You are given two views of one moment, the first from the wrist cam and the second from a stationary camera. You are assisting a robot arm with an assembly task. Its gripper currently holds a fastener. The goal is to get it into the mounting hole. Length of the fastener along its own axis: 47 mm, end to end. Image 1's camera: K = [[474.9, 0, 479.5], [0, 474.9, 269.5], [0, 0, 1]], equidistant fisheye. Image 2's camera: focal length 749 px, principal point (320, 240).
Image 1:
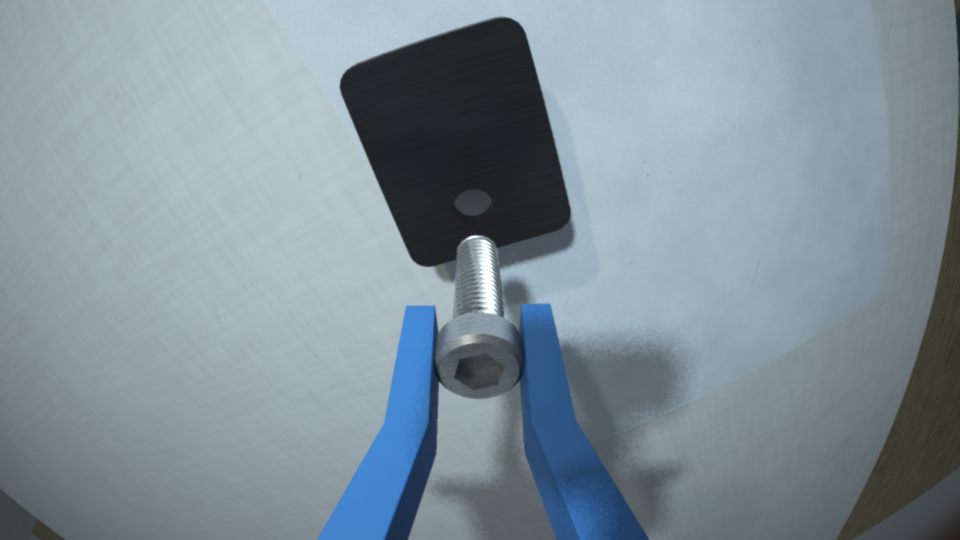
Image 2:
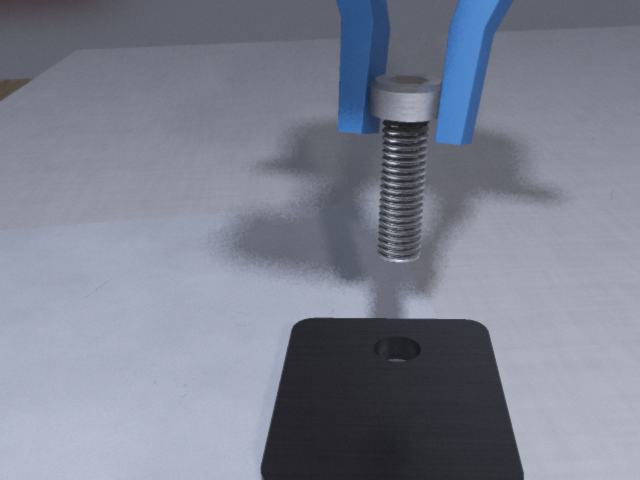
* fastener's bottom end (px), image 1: (477, 252)
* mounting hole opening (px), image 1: (473, 207)
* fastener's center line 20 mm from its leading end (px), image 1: (478, 293)
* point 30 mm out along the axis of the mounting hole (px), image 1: (478, 252)
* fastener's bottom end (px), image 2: (398, 254)
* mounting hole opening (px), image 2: (397, 348)
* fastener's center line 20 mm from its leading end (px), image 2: (402, 185)
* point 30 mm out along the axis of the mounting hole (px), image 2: (398, 253)
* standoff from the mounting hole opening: 29.8 mm
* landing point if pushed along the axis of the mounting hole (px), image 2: (397, 348)
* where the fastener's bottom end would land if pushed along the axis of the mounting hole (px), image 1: (473, 207)
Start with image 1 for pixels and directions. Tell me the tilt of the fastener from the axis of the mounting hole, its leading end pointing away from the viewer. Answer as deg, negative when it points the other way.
0
